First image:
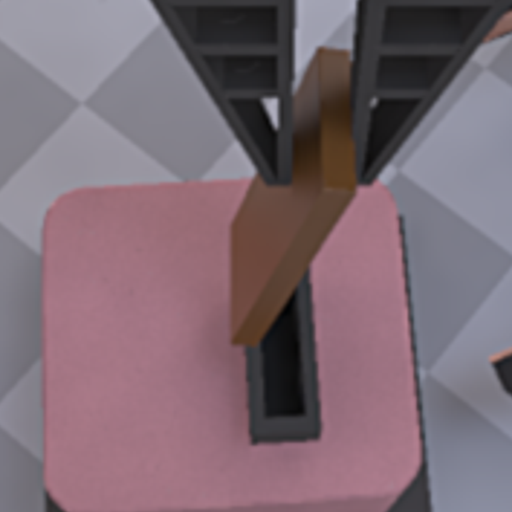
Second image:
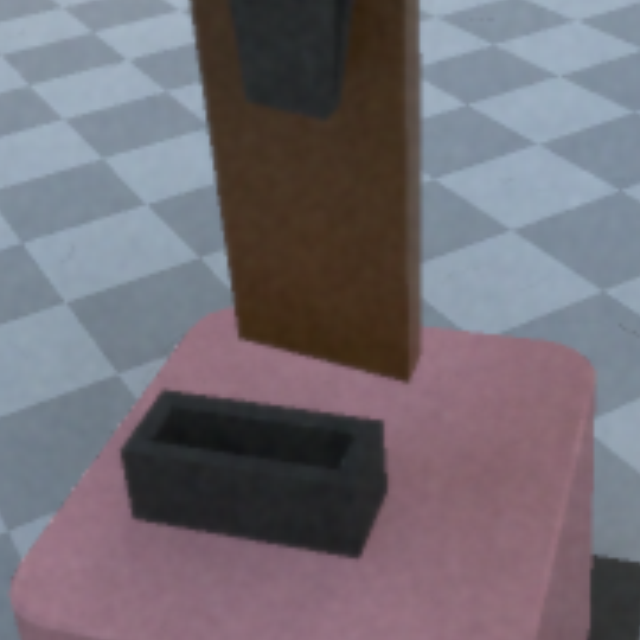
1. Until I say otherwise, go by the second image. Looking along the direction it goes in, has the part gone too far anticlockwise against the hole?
No
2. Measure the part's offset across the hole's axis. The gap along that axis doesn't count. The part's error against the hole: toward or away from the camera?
Away
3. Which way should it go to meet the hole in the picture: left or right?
Left
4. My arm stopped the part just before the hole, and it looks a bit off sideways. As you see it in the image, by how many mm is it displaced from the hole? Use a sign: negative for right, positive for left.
-9 mm
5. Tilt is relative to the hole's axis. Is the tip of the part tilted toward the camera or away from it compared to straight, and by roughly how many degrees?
Away from the camera, 15°
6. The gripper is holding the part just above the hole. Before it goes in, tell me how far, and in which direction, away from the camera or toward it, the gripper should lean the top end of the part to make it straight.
15 degrees, away from the camera
